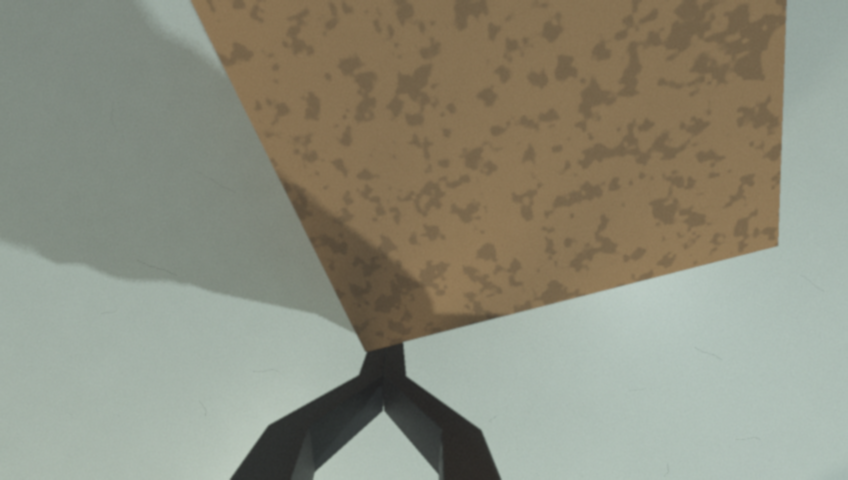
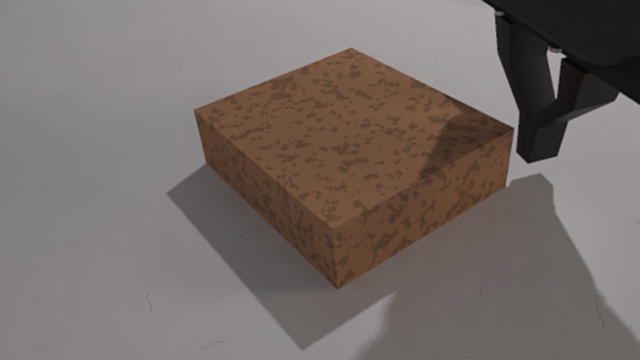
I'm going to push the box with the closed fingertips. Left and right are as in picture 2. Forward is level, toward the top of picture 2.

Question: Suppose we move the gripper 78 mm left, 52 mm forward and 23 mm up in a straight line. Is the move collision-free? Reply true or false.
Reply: false
